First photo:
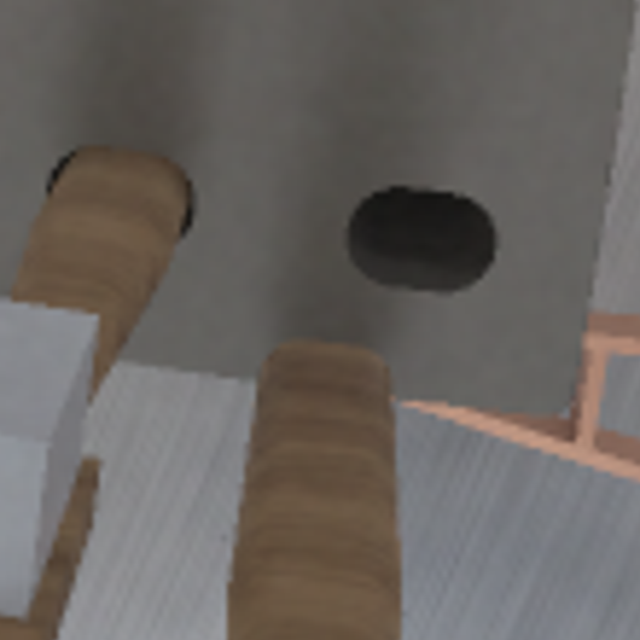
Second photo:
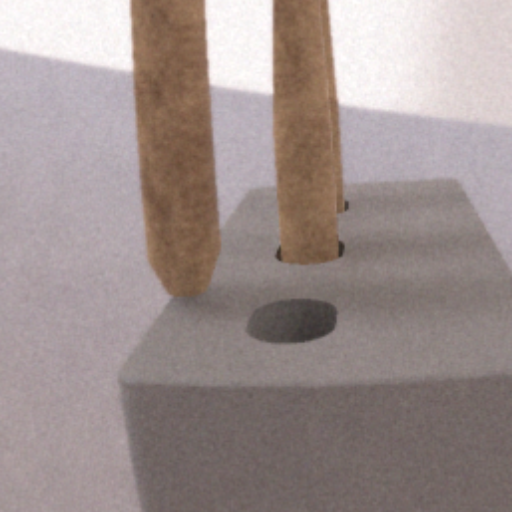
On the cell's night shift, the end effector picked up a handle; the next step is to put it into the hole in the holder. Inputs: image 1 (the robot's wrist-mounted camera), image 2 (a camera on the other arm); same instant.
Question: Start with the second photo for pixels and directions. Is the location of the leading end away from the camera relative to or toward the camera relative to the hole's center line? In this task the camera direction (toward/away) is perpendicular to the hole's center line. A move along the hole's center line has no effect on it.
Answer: away
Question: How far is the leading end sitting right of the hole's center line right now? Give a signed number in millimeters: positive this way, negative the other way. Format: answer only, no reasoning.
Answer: -10.6
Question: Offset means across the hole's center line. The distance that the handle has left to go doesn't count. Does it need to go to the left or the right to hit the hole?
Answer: right
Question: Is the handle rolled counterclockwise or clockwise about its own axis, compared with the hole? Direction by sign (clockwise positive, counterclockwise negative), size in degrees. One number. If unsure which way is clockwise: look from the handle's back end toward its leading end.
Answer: 0
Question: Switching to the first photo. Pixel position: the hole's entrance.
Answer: (421, 240)
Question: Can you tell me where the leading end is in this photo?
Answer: (326, 369)
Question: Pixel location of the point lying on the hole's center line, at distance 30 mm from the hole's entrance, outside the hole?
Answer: (433, 344)
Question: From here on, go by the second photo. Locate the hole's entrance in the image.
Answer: (292, 319)
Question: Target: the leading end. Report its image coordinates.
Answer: (188, 287)
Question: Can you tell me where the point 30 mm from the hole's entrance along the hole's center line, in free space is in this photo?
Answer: (273, 23)
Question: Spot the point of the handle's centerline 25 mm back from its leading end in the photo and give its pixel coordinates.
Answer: (171, 61)
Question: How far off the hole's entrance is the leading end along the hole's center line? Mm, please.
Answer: 1.5 mm
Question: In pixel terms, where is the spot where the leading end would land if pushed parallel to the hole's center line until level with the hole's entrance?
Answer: (189, 299)
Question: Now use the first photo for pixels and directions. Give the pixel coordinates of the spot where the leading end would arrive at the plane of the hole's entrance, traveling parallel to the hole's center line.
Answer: (326, 364)
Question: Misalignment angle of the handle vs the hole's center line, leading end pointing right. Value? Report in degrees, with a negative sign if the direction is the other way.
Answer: 0
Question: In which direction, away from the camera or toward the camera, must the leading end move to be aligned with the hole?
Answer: toward
